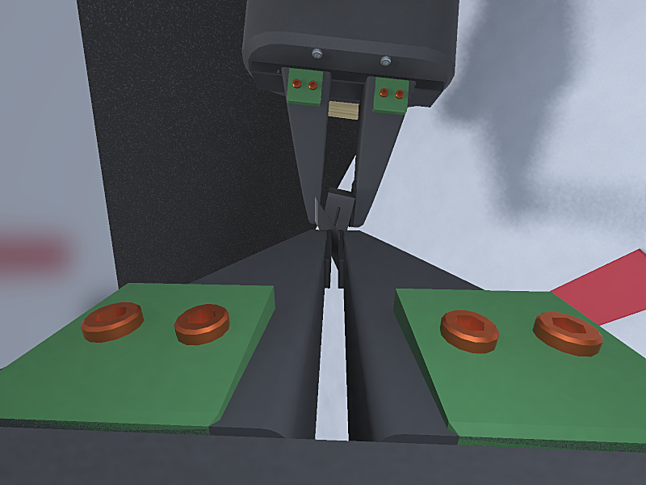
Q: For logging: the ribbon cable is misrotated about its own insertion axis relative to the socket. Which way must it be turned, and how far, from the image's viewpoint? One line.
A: clockwise 12 degrees
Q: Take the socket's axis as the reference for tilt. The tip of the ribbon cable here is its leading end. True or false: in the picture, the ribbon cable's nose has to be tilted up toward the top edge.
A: False
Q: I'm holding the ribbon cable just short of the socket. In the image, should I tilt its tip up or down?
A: Down
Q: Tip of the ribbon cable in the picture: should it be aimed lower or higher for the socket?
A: lower
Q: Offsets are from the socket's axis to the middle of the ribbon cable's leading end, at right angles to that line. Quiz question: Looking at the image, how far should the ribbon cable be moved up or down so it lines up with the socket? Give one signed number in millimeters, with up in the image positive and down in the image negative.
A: -5.5 mm
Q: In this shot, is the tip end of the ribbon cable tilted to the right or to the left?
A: It's tilted to the left.
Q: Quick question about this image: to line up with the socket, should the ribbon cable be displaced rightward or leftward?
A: It should be displaced rightward.
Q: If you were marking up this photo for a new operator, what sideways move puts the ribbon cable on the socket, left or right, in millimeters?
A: Right, 10.2 mm
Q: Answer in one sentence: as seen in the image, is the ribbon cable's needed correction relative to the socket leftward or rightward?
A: Its needed correction is rightward.
